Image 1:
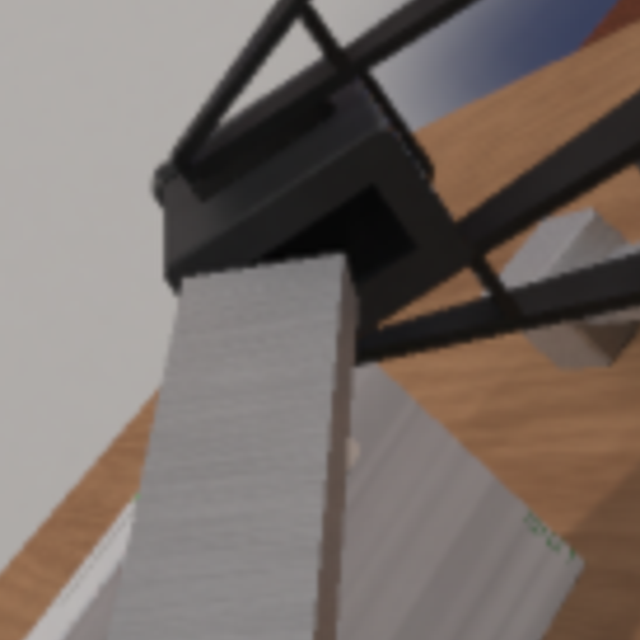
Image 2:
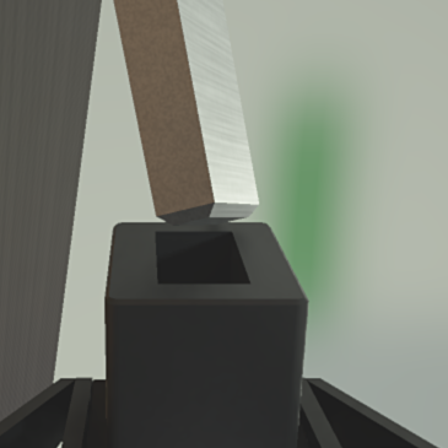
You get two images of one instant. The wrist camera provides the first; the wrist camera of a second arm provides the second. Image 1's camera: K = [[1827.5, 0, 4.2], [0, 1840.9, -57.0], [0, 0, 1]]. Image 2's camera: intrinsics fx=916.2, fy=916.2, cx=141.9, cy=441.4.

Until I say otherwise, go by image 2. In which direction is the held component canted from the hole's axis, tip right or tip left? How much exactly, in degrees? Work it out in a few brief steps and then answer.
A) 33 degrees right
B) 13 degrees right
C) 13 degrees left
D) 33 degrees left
Tip at [213, 221]
10 mm back along its center line: [193, 116]
If it were straight, that would be at [216, 112]
The difference has a component of 23.5 px left
At about 10.64 px/mm, that's 23.5 / 10.64 = 2.2 mm
Its tail end leans asin(2.2 / 10) = 13° that way, so its tip points right
So: B

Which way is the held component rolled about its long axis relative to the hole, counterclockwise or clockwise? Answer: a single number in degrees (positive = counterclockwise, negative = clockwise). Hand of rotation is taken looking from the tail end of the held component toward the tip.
-20

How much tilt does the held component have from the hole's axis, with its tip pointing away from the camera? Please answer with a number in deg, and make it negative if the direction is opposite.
-17

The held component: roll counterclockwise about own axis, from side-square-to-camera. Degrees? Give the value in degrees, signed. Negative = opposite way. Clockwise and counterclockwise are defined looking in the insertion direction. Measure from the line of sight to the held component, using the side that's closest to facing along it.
-16

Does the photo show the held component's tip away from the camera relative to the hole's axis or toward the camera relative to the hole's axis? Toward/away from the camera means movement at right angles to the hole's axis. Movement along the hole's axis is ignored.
away

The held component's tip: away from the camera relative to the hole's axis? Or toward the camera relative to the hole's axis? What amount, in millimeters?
away, 4.9 mm
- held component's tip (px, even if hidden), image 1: [270, 283]
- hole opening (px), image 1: [318, 265]
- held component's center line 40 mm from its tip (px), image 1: [230, 575]
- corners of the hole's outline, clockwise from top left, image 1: [219, 283], [373, 182], [418, 248], [264, 348]
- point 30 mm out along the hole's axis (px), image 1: [347, 360]
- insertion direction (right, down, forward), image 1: [0.09, -0.09, 0.99]
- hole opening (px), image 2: [198, 255]
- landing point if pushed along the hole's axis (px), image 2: [212, 242]
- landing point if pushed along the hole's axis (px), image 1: [269, 278]
